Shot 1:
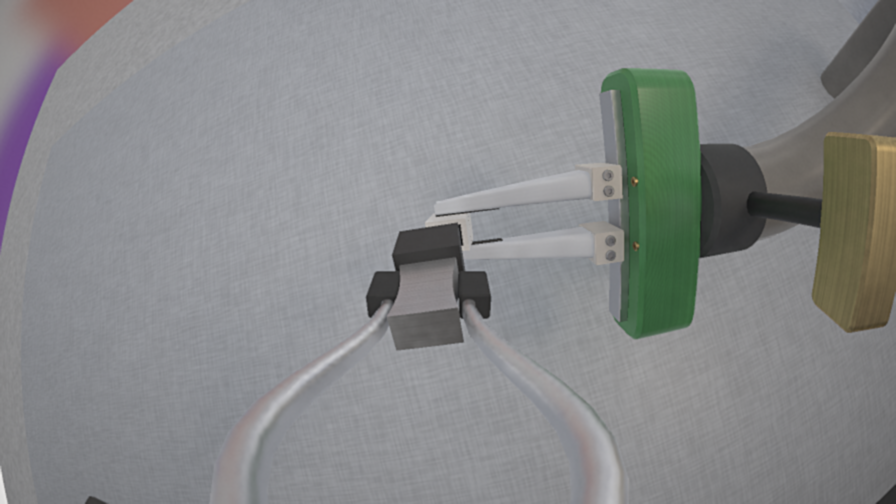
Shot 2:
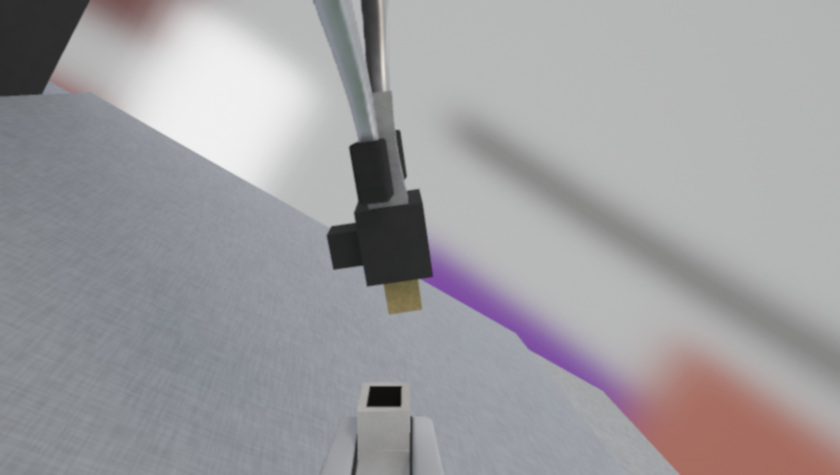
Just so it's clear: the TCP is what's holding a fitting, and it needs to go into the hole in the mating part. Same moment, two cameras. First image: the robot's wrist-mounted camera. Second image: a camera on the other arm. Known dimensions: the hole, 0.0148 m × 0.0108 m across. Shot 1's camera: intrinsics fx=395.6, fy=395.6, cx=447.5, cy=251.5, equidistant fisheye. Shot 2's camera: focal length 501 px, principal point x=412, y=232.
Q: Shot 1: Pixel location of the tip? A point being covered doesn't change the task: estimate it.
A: x=433, y=239
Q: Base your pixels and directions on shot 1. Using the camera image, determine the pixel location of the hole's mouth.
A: x=447, y=236
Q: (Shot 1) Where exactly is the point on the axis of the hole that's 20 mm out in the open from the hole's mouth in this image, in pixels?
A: x=440, y=247
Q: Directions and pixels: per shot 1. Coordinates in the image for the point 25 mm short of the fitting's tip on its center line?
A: x=431, y=265
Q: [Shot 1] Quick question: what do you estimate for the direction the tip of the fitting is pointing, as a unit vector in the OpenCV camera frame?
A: [0.00, -0.40, 0.92]
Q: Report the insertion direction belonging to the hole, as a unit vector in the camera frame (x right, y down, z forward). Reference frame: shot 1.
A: [0.14, -0.28, 0.95]
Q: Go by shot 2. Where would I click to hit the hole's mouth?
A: x=384, y=396
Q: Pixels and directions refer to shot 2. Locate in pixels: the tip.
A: x=405, y=303
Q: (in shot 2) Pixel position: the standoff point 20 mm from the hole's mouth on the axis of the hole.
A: x=384, y=336
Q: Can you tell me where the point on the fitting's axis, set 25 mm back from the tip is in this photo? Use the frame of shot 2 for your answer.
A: x=393, y=227
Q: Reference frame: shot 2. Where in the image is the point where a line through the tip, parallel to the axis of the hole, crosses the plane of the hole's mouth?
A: x=405, y=395
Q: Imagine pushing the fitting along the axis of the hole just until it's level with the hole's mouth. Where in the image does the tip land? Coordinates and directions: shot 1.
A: x=444, y=223
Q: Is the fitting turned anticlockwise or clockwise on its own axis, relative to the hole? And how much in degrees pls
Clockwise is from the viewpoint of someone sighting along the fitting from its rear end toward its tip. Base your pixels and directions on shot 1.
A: 1° anticlockwise
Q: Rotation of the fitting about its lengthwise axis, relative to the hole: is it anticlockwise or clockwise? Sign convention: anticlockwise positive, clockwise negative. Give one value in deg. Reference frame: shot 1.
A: +1
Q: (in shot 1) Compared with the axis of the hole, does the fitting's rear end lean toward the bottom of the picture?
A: yes
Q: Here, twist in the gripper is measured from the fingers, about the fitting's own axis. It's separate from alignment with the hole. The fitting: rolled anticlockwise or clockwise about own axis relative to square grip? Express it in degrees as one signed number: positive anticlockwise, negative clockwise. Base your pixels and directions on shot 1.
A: +9
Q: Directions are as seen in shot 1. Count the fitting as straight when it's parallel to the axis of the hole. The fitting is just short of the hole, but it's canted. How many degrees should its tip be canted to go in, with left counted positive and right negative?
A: -8°
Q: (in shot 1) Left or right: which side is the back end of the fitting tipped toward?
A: Right
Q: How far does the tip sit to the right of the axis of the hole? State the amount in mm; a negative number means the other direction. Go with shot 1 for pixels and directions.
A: -1
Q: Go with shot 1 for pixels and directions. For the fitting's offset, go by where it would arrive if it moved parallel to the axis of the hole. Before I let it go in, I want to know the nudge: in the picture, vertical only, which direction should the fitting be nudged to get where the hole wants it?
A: Down
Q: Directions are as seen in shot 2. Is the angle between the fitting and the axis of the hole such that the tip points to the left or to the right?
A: right
